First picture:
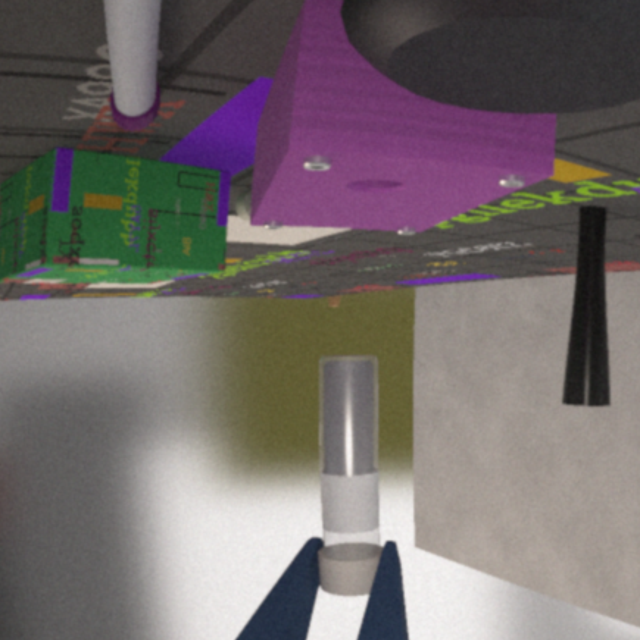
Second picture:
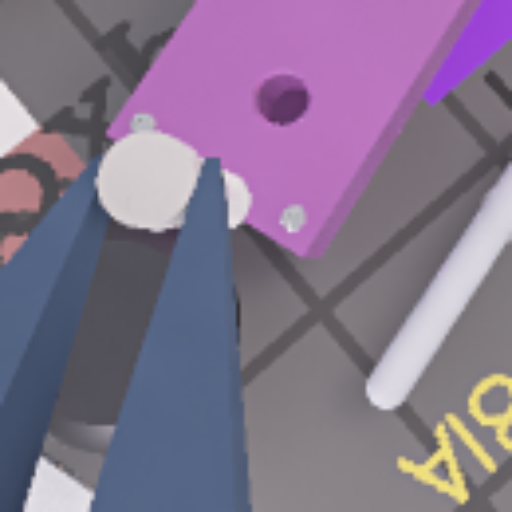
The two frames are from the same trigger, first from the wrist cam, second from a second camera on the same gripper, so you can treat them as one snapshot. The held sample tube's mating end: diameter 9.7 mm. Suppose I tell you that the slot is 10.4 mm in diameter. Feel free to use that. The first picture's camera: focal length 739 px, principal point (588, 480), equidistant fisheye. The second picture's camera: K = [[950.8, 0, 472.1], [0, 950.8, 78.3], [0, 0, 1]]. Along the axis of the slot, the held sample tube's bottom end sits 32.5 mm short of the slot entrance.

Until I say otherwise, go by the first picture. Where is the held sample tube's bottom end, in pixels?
(348, 355)
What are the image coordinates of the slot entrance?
(377, 186)
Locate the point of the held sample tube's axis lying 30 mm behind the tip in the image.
(351, 537)
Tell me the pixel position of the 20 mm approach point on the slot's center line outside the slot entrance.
(372, 288)
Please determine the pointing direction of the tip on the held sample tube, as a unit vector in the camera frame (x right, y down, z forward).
[0.04, -0.98, -0.19]
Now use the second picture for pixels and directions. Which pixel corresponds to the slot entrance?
(282, 98)
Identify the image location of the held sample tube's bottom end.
(220, 201)
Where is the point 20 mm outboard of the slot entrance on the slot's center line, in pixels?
(262, 79)
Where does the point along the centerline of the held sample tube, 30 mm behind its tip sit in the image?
(166, 185)
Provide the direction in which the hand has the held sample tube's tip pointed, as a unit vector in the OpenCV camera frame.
[-0.02, 0.20, 0.98]
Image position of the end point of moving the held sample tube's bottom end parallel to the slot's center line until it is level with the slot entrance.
(260, 212)
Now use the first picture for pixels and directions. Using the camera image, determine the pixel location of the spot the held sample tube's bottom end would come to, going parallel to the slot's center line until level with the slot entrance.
(356, 158)
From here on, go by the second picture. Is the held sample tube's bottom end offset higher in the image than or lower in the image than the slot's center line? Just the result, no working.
lower
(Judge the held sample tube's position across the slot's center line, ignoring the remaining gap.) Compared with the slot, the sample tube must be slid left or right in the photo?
Right
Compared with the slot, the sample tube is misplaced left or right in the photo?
Left
